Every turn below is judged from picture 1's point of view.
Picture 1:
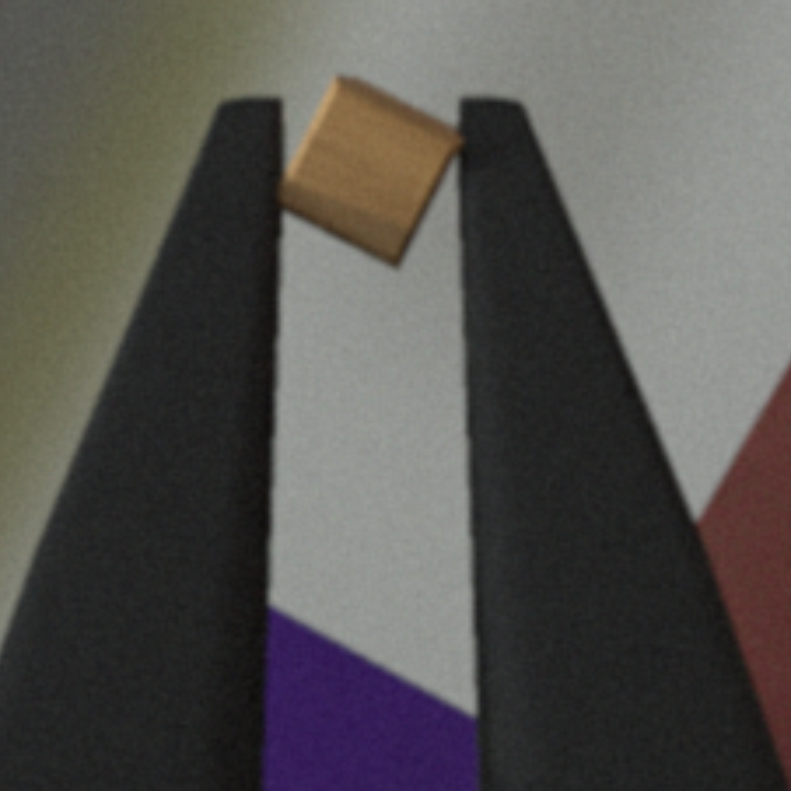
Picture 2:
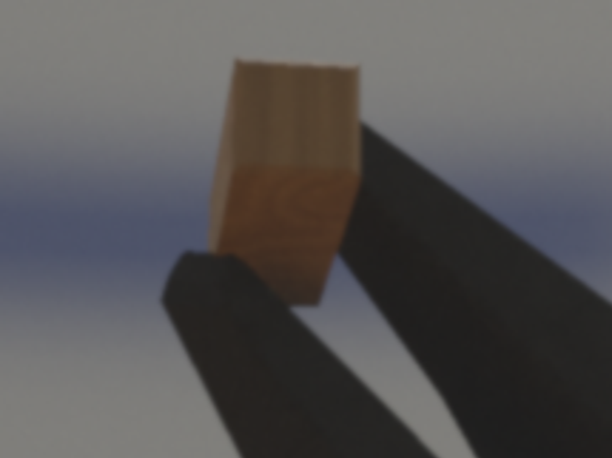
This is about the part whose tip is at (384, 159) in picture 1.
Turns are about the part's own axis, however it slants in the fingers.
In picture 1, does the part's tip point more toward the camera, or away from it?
Away
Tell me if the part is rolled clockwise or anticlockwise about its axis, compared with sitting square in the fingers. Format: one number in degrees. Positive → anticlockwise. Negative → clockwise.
-27
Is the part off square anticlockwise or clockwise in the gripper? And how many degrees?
Clockwise, 27°
